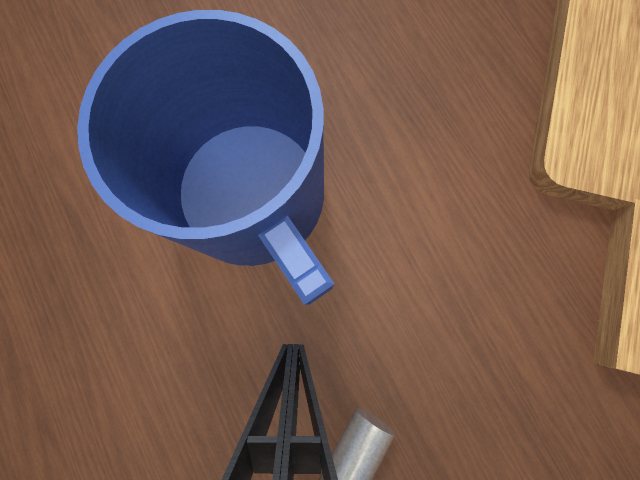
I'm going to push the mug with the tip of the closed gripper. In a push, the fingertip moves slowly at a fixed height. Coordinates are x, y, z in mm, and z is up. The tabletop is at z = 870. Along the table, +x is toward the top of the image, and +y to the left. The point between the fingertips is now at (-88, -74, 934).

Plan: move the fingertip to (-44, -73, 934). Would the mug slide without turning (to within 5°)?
No.

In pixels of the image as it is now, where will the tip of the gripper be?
(294, 223)

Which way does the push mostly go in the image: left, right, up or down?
up

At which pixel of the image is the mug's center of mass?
(242, 180)

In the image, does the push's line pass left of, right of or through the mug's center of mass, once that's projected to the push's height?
Right of it

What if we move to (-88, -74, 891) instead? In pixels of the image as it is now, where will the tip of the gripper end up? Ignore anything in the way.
(302, 342)

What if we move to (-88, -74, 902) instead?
(300, 345)
